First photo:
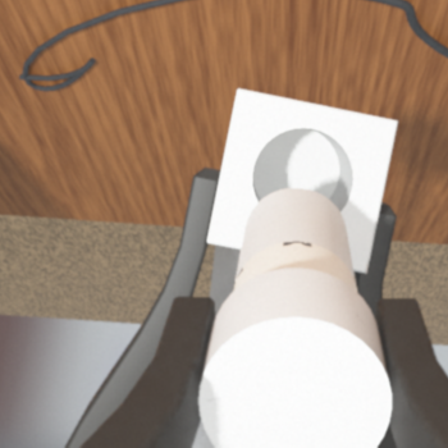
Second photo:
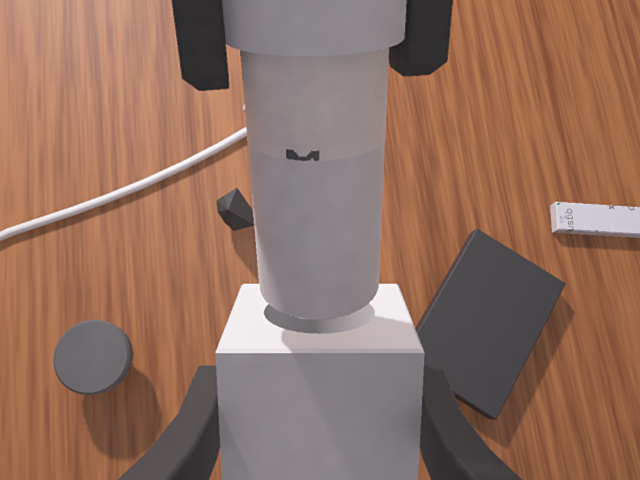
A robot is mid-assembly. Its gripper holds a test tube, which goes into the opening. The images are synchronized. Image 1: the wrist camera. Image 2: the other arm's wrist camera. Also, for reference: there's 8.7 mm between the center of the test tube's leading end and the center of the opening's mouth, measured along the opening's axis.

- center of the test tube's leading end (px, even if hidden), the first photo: (295, 234)
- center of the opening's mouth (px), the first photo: (302, 178)
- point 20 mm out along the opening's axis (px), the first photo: (311, 186)
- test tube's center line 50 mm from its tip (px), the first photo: (295, 376)
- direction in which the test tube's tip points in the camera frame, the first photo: [0.02, -0.27, 0.96]
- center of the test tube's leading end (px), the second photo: (319, 287)
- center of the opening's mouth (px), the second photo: (319, 310)
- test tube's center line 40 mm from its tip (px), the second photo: (314, 50)
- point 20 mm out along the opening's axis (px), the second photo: (319, 210)
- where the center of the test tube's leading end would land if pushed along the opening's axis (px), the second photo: (319, 333)
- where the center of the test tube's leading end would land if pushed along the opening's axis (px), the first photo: (292, 228)
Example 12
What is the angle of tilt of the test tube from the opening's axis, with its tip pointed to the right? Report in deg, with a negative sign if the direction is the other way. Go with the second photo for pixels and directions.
+1
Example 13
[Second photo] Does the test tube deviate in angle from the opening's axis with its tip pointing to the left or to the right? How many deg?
right, 1 deg
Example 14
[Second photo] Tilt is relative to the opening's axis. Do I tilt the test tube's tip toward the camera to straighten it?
Yes.
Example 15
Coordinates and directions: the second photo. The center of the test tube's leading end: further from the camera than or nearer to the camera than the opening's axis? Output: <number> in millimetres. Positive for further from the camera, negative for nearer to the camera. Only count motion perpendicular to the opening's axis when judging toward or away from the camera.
-10.9
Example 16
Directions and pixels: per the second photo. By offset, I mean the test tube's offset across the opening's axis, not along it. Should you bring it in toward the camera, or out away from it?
Out away from it
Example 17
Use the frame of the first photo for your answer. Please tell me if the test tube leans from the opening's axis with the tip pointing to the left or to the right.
right
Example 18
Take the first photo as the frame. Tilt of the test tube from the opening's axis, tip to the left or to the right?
right
